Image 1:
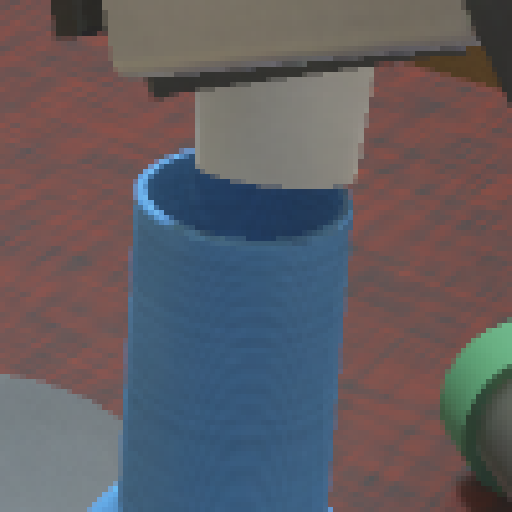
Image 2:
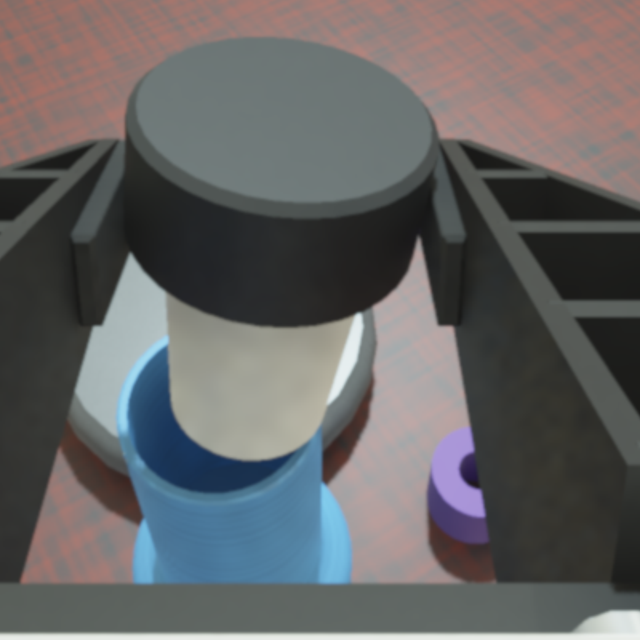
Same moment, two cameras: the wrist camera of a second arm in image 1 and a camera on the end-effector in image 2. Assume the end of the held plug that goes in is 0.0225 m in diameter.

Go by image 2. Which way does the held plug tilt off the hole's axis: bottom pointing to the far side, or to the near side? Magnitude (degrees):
Near side, 11°

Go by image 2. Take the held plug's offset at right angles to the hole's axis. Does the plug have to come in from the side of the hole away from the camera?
No

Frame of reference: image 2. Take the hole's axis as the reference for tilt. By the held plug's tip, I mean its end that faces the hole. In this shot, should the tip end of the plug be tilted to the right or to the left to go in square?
It should be tilted to the right.

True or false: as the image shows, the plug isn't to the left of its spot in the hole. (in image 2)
True

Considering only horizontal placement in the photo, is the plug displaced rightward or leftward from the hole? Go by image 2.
It's displaced rightward.
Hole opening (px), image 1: (244, 193)
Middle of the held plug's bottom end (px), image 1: (274, 170)
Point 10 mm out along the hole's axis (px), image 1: (249, 117)
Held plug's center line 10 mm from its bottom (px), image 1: (281, 88)
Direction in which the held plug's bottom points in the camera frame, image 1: [-0.07, 0.99, 0.08]
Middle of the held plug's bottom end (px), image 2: (249, 395)
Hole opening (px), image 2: (219, 404)
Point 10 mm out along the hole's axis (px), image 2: (213, 363)
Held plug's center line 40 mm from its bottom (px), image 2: (283, 133)
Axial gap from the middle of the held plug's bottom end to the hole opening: 2.5 mm
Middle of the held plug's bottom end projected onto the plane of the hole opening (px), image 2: (250, 405)
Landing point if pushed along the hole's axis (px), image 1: (273, 189)
